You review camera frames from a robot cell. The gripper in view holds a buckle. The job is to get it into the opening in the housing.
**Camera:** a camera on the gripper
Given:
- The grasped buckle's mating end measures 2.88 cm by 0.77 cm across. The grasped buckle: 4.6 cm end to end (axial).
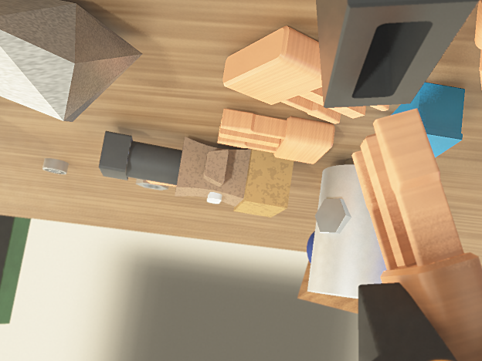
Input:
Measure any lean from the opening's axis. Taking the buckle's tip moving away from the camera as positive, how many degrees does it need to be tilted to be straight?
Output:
4°
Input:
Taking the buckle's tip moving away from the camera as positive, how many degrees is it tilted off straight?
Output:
-4°
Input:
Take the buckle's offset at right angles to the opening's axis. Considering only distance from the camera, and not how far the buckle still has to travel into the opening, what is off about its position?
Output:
It is too far from the camera
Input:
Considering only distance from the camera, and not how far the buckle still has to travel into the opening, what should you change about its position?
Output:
Move it closer to the camera
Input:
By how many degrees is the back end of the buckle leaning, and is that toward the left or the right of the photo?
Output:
12°, toward the right.
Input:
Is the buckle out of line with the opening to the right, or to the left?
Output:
left
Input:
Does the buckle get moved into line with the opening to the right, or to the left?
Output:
right
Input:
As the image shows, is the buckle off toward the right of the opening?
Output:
No
